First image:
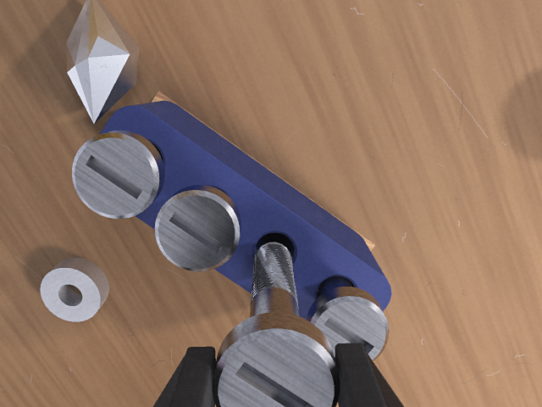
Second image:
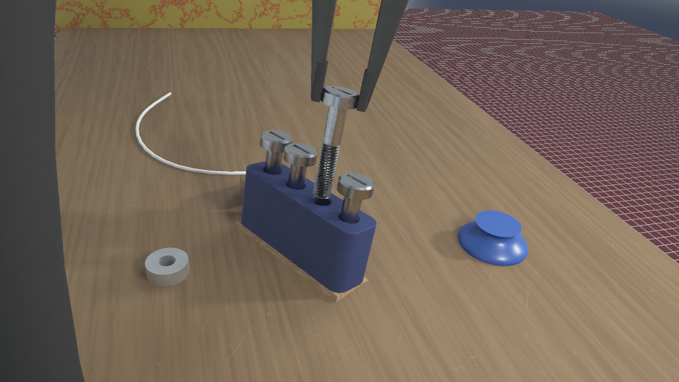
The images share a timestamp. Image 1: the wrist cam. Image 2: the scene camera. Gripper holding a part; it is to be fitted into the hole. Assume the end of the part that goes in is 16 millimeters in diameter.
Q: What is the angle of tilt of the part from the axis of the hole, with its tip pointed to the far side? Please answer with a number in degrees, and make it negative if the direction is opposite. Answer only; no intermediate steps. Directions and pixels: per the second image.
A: -1.3

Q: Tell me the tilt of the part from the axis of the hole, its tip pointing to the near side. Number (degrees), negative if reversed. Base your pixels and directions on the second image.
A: 1.3
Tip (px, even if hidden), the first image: (272, 259)
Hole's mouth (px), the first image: (274, 252)
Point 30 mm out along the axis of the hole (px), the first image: (274, 279)
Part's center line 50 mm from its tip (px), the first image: (274, 309)
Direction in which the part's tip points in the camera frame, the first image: [0.00, -0.21, 0.98]
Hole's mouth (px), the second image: (321, 200)
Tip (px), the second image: (321, 195)
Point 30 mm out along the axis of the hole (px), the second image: (326, 170)
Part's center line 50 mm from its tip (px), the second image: (331, 143)
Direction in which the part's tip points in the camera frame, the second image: [-0.18, 0.89, 0.42]
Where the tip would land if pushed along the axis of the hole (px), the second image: (320, 200)
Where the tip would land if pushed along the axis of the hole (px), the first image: (272, 254)
